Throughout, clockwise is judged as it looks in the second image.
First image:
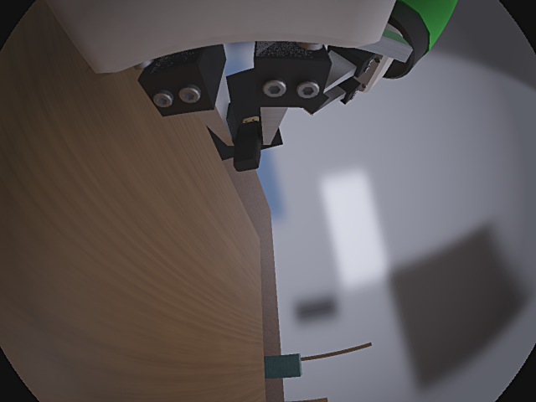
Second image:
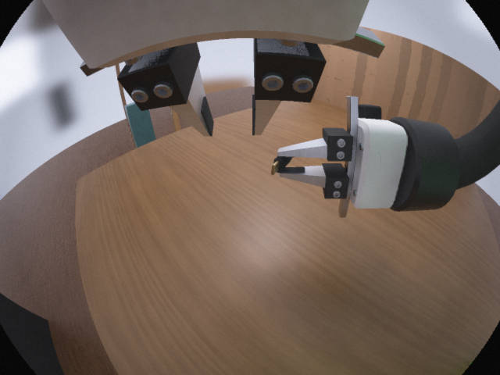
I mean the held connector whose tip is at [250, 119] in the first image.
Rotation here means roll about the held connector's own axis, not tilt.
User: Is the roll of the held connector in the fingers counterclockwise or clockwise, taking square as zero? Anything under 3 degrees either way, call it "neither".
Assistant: Clockwise

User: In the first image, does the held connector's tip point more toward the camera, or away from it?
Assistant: Away
